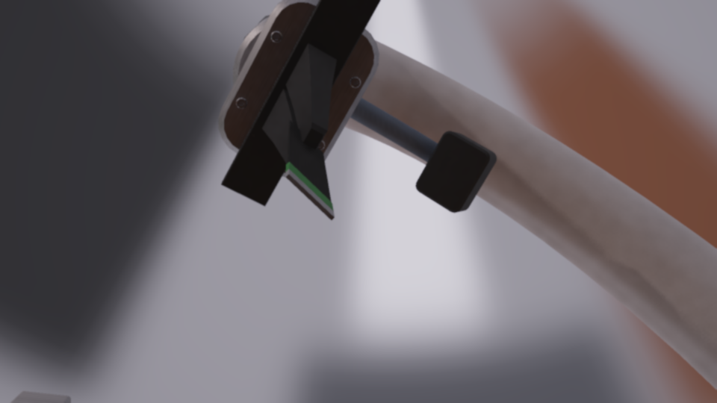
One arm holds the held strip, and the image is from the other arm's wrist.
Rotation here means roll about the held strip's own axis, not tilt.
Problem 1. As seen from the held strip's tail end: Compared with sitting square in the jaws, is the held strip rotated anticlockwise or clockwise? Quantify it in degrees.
17° anticlockwise

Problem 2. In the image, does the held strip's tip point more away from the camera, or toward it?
toward
